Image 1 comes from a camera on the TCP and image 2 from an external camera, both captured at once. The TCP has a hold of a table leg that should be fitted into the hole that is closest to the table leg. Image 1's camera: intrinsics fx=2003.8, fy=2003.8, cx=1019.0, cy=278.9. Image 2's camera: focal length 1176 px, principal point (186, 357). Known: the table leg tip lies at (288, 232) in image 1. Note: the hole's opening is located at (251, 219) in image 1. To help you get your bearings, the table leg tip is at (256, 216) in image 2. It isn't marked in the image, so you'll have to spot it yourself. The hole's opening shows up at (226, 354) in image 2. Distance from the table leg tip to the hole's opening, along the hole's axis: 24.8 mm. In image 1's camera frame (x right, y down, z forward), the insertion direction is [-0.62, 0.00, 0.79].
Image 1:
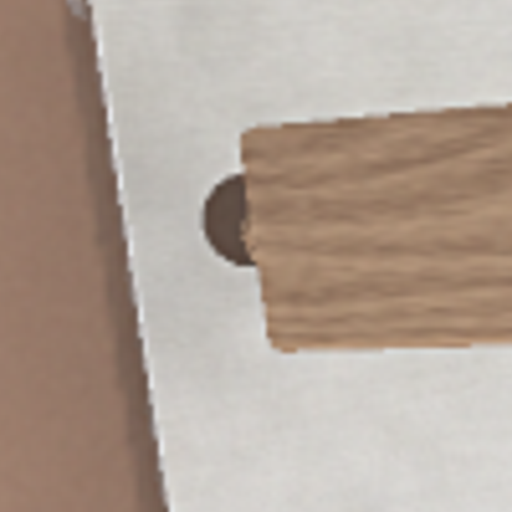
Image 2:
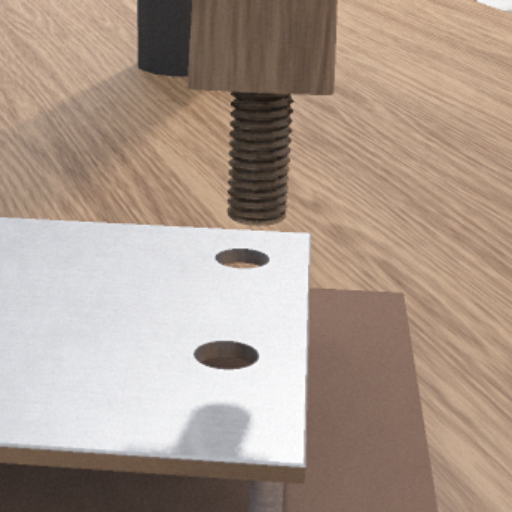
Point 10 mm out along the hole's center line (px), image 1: (279, 217)
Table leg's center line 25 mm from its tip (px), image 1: (373, 227)
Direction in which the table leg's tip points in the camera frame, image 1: [-0.62, 0.00, 0.79]
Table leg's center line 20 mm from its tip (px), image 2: (262, 94)
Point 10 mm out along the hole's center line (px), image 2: (228, 301)
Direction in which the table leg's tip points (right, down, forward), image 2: [-0.02, 0.90, 0.44]
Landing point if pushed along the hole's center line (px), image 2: (250, 352)
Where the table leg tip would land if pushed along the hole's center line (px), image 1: (218, 236)
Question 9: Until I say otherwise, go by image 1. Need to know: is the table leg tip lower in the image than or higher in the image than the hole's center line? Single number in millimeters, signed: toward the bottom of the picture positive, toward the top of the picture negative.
1.7
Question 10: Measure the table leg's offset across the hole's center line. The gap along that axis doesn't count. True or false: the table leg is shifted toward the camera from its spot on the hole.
True
